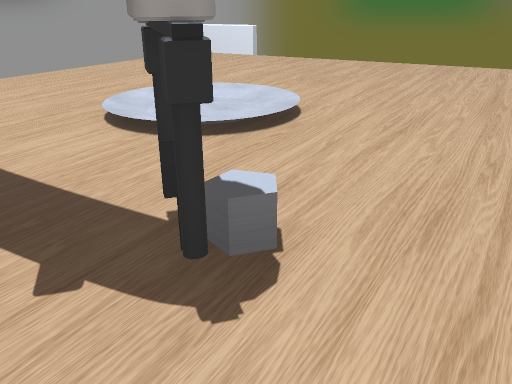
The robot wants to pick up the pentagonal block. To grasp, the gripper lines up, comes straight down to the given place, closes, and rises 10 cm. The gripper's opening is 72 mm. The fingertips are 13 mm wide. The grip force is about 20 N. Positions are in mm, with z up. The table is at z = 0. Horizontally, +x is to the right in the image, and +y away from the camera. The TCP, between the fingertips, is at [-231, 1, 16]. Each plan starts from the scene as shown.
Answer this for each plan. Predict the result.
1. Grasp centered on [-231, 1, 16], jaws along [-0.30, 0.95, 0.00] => The fingers miss it, and close on air.
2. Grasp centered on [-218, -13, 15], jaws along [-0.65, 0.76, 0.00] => The fingers miss it, and close on air.
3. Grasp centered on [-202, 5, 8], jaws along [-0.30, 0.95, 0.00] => It's held firmly, and lifts cleanly.
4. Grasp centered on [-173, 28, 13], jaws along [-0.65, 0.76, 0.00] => It slips out as the fingers close.
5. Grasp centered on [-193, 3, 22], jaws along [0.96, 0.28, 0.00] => It's held firmly, and lifts cleanly.
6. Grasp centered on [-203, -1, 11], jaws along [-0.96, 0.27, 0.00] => It's held firmly, and lifts cleanly.
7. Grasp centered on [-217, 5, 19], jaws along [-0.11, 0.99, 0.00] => It slips out as the fingers close.
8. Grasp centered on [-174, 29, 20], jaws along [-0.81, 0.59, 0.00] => It slips out as the fingers close.
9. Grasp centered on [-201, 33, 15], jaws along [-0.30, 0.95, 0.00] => A finger hits the pentagonal block on the way in.
